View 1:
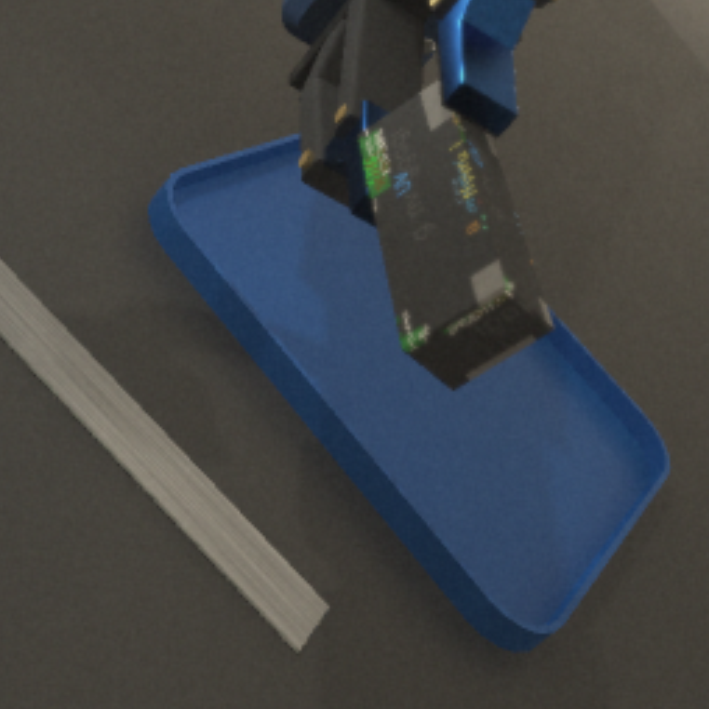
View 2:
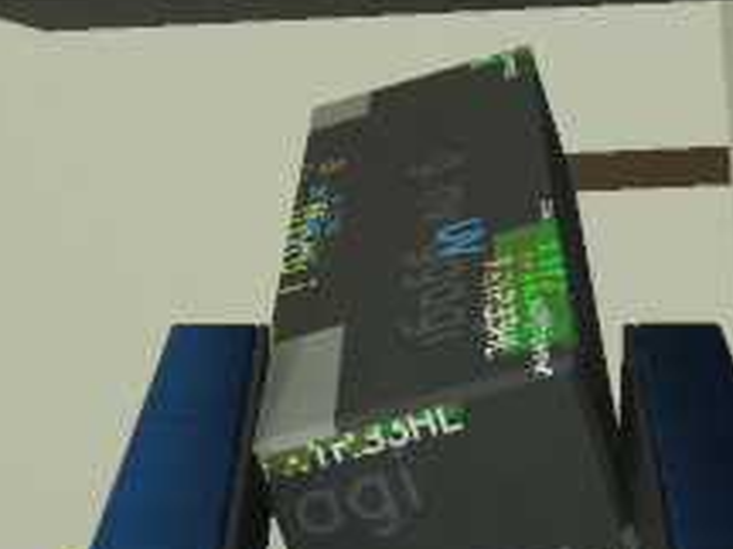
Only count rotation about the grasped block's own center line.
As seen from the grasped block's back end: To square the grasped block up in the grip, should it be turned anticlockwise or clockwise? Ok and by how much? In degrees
17 deg clockwise

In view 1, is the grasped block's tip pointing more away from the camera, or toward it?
Toward

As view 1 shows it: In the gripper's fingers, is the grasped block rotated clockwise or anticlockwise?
Clockwise

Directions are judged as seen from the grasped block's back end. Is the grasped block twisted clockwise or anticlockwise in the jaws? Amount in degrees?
17 deg anticlockwise
